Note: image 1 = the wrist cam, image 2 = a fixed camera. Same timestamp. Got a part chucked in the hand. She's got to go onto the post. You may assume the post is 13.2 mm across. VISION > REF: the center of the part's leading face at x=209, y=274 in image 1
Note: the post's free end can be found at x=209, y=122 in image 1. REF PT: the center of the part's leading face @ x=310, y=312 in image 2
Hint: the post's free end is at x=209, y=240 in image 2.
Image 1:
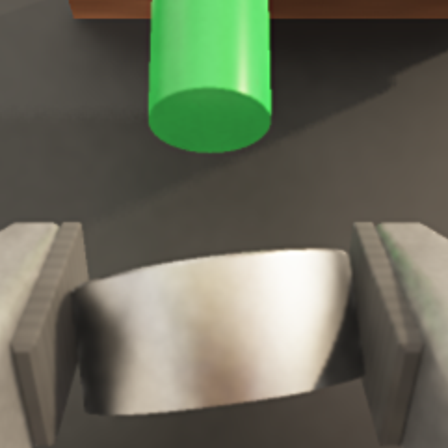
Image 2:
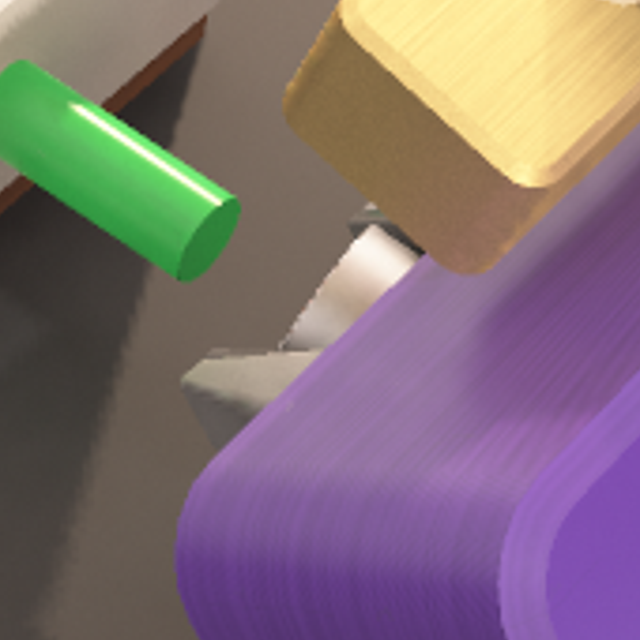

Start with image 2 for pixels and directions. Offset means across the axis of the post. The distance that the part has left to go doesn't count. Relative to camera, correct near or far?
Near
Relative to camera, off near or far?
Far
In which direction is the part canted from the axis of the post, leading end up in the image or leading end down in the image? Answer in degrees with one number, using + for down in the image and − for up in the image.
-1
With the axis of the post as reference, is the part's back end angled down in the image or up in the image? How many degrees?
1 degree down
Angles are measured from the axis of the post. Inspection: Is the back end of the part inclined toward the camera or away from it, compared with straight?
The back end is inclined 14° away from the camera.
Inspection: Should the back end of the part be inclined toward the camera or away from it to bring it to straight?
The back end should be inclined 14° toward the camera.
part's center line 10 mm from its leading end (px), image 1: x=222, y=372
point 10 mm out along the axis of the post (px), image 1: x=209, y=208
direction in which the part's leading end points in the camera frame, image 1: [-0.13, -0.99, 0.05]
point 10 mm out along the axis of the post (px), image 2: x=269, y=281
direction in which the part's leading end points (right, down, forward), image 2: [-0.82, -0.57, 0.09]
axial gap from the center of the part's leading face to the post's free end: 16.9 mm
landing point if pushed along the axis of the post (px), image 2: x=208, y=244
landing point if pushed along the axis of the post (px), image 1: x=210, y=126
